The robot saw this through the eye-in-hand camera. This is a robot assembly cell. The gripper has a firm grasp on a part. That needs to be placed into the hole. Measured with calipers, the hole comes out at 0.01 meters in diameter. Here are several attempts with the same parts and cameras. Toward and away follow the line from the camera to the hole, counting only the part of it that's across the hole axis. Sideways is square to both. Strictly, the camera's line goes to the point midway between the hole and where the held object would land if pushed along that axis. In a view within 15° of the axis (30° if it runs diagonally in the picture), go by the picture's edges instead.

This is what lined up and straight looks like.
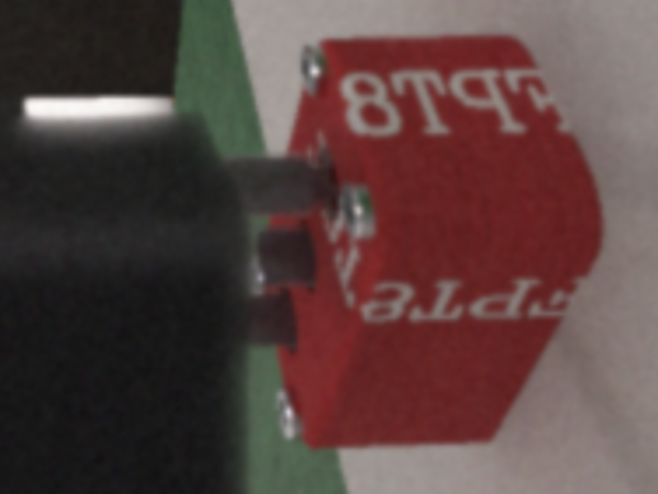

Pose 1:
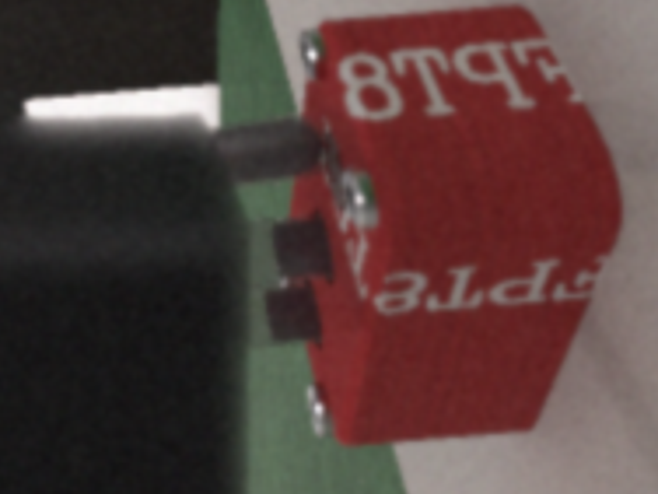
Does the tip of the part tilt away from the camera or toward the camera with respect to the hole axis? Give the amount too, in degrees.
toward, 4.5°
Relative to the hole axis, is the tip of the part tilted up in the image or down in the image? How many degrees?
up, 3.5°

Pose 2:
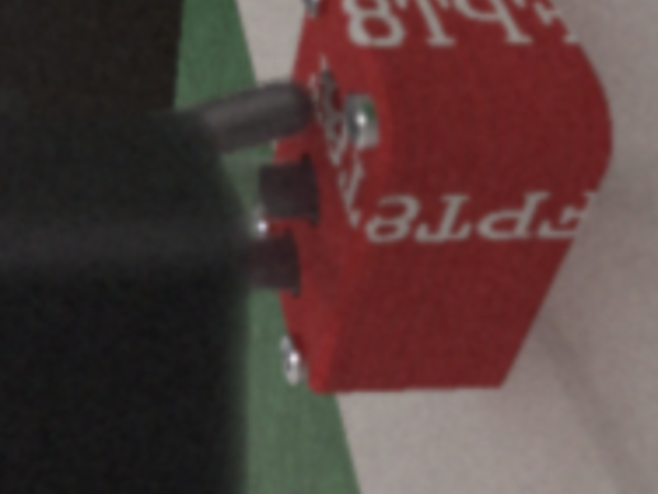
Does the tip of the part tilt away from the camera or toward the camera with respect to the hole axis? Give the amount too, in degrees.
toward, 7.2°
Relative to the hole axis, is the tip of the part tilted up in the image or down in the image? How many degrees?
up, 13.7°
